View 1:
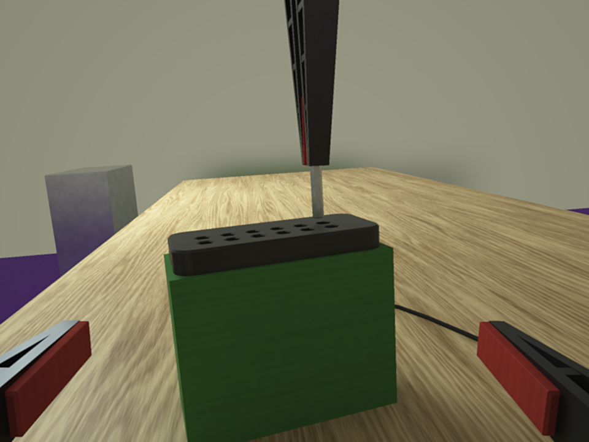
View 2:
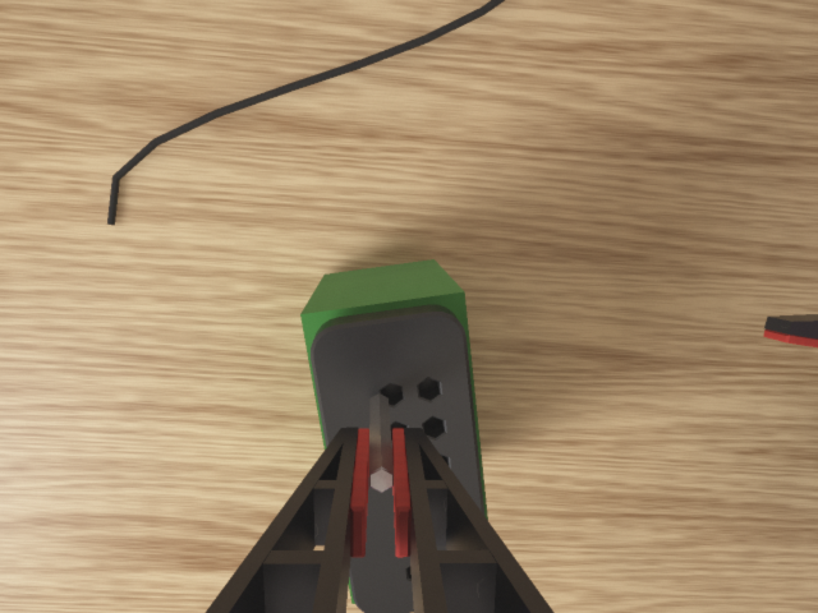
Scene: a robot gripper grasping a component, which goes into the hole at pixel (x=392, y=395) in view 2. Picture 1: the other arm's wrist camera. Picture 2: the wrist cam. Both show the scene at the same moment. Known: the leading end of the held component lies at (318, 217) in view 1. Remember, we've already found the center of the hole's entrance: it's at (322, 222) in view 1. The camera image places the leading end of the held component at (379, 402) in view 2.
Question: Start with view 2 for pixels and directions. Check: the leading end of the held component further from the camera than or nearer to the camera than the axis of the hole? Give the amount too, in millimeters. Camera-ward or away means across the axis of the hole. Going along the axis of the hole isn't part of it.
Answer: Further, 0.9 mm

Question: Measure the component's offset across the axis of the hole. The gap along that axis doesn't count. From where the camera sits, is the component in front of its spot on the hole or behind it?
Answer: behind

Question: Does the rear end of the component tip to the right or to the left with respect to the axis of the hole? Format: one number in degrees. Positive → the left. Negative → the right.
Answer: 0

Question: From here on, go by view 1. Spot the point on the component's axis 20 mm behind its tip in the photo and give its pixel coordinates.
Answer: (315, 170)

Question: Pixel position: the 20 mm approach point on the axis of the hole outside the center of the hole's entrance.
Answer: (320, 175)

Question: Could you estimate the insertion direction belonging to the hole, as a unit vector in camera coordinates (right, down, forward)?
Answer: [0.06, 0.98, 0.18]

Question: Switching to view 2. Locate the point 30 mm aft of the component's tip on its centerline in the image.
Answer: (381, 466)

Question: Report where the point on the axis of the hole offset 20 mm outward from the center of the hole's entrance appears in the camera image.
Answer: (395, 431)

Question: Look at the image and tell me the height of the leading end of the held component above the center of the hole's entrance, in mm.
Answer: 1.9 mm

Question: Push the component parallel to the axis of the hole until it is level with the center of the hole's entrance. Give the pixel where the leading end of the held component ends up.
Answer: (379, 399)

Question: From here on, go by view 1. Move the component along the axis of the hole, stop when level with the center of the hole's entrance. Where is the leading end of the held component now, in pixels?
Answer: (318, 221)
